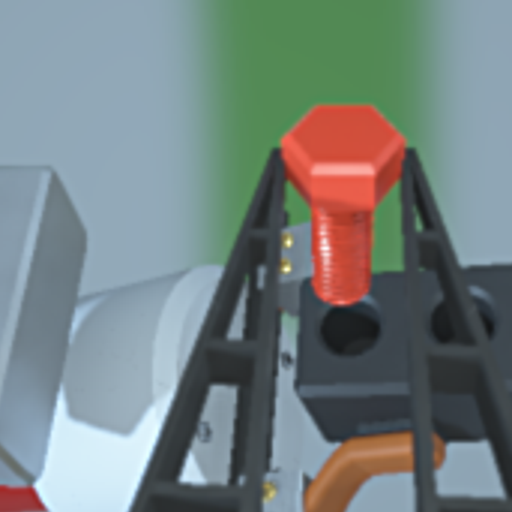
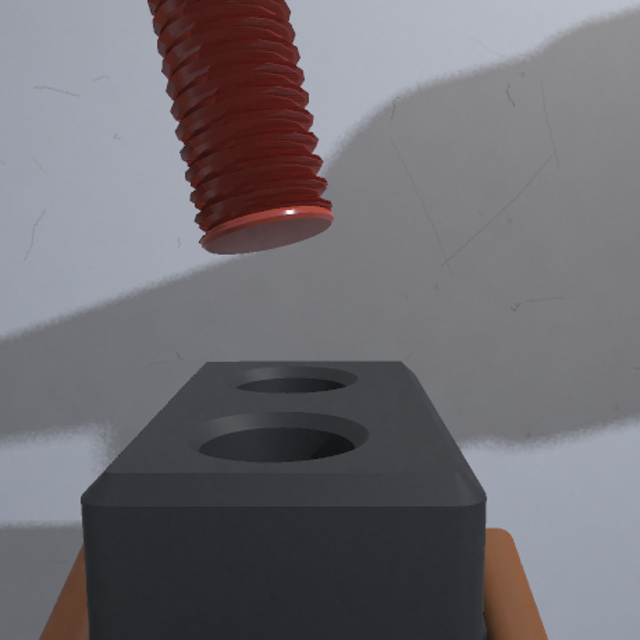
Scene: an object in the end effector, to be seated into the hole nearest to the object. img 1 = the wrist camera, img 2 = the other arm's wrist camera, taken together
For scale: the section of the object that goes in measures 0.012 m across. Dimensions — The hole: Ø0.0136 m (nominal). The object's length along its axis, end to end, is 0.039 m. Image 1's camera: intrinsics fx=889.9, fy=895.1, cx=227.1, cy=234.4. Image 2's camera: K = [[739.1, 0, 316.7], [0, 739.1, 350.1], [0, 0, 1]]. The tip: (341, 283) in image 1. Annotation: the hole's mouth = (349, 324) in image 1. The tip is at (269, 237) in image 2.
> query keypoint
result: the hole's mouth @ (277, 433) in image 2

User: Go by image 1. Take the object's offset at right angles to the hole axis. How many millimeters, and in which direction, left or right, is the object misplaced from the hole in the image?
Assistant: 1.7 mm, right
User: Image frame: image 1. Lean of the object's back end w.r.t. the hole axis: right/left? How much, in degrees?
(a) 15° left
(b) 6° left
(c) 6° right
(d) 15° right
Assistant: d
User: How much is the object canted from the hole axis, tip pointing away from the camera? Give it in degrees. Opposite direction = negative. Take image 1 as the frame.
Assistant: -7
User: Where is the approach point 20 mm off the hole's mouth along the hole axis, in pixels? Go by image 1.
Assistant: (330, 279)
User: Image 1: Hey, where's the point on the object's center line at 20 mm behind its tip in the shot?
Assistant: (342, 213)
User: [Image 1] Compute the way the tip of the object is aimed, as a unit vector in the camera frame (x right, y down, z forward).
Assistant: [0.08, 0.70, 0.71]
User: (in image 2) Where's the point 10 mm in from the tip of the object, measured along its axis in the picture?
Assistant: (244, 124)
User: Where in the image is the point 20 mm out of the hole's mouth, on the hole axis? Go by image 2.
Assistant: (273, 199)
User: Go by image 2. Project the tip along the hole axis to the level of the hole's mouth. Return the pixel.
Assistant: (272, 429)
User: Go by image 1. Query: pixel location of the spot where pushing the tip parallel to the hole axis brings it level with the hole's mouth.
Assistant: (356, 321)
